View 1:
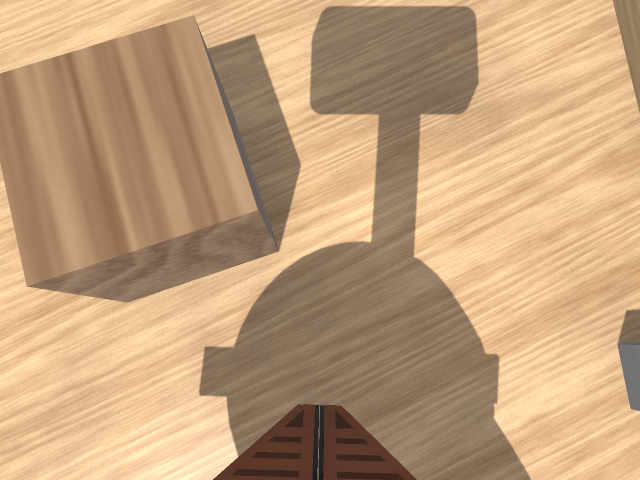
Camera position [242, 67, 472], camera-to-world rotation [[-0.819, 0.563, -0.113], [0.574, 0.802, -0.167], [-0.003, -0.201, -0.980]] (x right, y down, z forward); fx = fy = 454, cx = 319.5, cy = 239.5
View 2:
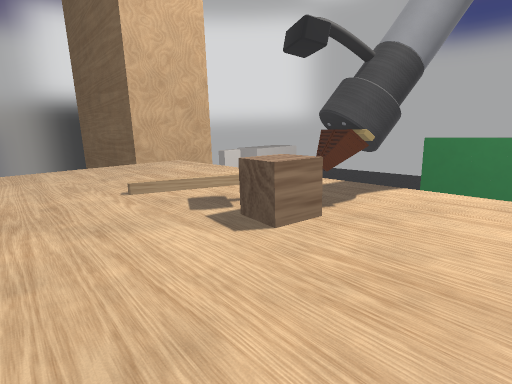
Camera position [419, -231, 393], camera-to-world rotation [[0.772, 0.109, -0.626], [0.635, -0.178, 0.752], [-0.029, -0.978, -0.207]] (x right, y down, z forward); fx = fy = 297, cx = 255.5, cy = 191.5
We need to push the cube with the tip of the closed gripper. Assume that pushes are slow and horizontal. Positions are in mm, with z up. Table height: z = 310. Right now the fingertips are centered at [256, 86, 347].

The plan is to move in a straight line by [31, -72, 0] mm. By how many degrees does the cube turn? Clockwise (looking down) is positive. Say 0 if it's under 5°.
19
